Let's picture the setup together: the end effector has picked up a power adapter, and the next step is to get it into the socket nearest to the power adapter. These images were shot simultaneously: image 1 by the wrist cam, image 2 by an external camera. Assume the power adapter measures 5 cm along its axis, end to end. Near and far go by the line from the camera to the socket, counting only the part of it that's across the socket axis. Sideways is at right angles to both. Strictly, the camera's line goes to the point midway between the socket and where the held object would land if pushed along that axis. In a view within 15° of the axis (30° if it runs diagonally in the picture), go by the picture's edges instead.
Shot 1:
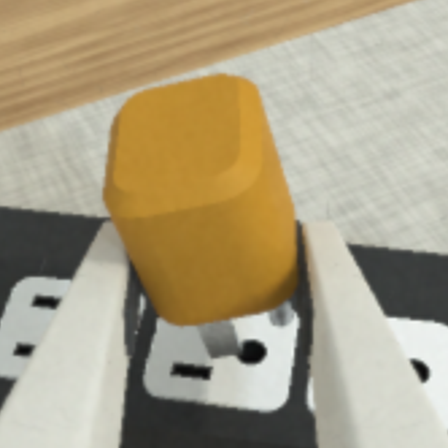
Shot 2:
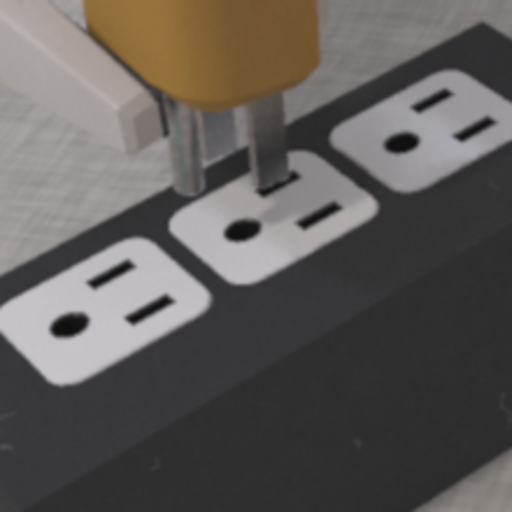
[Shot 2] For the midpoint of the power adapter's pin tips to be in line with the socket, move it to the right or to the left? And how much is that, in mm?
right, 6.1 mm
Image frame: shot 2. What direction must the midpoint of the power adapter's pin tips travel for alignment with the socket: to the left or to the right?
right
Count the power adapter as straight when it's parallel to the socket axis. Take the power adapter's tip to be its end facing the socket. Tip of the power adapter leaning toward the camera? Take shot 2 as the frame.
Yes
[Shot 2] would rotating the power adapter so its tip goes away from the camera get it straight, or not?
yes
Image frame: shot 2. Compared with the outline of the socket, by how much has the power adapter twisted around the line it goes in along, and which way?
Anticlockwise, 9.5°.
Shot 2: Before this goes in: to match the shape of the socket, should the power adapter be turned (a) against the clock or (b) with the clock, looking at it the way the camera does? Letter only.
b
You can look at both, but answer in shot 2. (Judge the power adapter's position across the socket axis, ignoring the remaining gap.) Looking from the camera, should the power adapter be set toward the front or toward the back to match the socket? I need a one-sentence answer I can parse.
It should be set toward the back.
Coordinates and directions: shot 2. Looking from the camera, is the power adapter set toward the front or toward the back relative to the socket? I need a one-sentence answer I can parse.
It is set toward the front.
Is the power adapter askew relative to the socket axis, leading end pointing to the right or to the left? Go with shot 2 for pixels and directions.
left
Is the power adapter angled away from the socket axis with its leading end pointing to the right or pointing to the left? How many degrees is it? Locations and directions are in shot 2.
left, 13.0°
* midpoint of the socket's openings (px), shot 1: (222, 348)
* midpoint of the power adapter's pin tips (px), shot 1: (252, 324)
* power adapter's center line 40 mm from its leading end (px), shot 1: (195, 174)
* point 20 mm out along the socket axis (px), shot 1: (220, 283)
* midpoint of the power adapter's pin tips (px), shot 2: (219, 178)
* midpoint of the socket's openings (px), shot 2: (272, 213)
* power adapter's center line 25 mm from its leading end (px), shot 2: (202, 21)
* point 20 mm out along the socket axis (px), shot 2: (235, 107)
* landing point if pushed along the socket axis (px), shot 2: (238, 229)
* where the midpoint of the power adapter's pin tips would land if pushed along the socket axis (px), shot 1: (252, 354)
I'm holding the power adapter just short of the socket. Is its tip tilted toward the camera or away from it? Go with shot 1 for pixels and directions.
Toward the camera.
